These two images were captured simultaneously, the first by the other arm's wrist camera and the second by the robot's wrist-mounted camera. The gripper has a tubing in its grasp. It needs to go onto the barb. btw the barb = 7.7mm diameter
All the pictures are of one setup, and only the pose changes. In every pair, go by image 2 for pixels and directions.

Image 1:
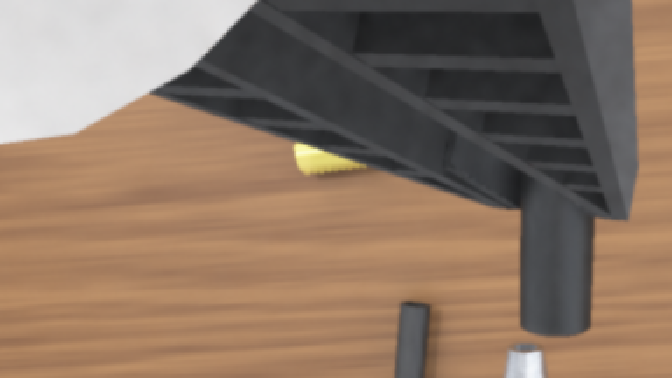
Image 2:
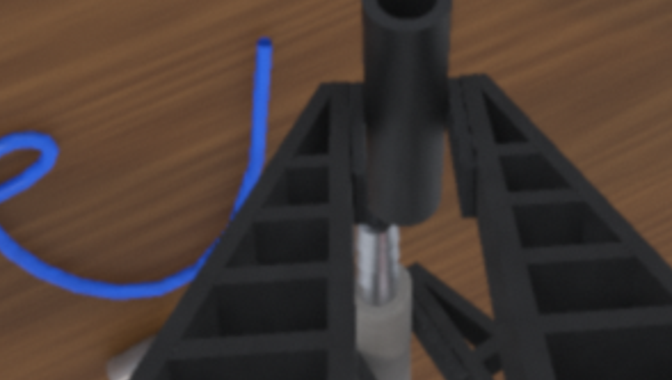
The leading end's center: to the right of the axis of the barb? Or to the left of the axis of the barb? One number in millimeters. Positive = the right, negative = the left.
+4.6
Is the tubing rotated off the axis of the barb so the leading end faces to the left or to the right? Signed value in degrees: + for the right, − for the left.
0
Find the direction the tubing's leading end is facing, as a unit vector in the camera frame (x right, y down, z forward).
[-0.03, 0.71, 0.71]

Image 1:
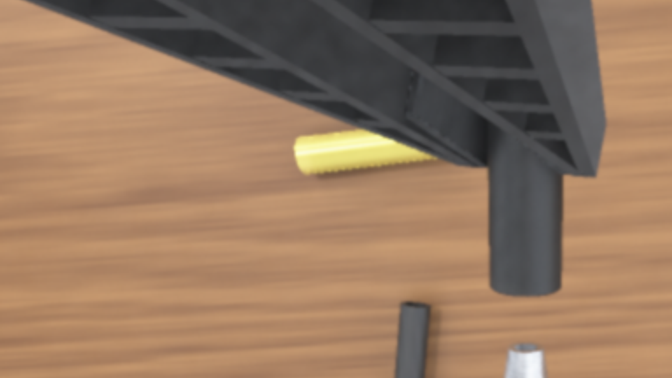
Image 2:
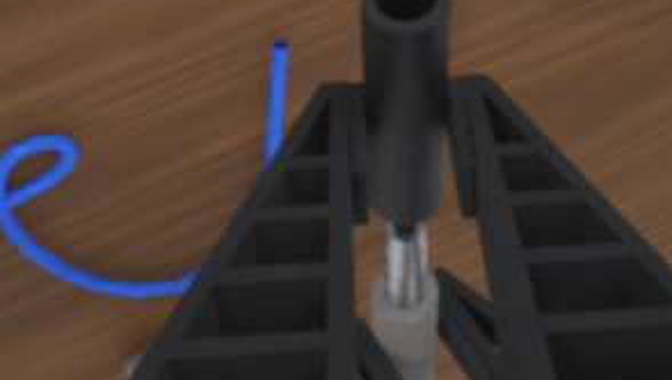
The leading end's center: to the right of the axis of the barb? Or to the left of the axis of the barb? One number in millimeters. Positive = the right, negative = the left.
0.0
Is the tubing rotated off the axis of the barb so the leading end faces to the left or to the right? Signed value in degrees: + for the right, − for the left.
0
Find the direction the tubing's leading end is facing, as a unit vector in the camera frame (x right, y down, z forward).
[-0.02, 0.70, 0.71]
